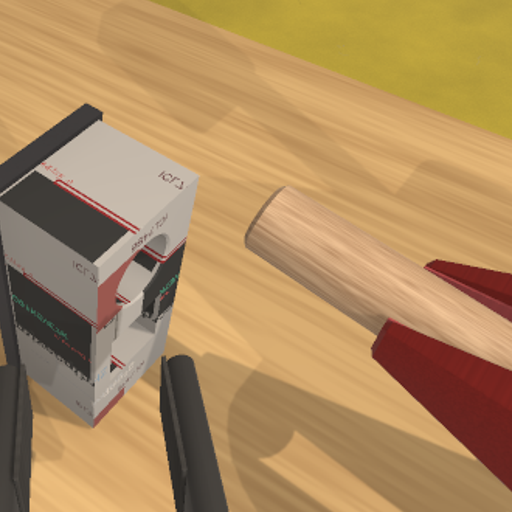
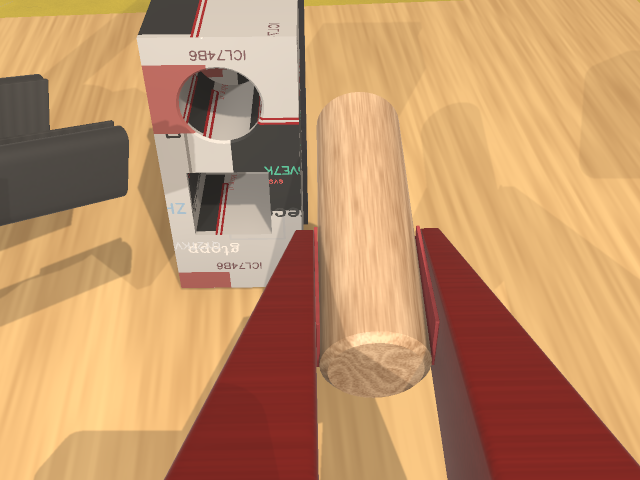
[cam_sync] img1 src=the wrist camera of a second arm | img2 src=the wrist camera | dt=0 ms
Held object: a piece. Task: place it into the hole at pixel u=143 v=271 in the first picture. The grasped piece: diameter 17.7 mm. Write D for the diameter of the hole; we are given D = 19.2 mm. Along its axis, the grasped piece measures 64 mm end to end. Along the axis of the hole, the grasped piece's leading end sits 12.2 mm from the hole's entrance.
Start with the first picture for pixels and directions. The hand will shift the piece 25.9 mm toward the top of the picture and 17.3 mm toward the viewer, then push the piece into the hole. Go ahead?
No. That move goes the wrong way. Tilt the piece's rear end 3° toward the top of the picture and 4° toward the viewer, pivoting on its tip. Move the piece 25.9 mm toward the bottom of the picture and 17.3 mm toward the viewer. Then guide it straight in.
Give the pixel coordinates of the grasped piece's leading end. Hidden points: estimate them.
(263, 214)
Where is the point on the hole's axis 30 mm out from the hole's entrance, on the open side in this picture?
(255, 345)
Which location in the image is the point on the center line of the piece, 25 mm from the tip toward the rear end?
(355, 273)
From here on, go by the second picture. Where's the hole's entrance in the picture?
(220, 106)
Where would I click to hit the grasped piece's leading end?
(357, 122)
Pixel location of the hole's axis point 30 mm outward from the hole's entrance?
(207, 184)
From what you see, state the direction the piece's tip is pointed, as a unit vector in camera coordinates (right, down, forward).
[-0.01, -0.72, 0.69]
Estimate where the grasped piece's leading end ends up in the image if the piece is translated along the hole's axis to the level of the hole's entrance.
(354, 94)
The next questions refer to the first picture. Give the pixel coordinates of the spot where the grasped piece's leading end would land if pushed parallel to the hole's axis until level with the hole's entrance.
(220, 190)
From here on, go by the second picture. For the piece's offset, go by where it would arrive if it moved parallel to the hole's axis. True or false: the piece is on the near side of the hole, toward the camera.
True
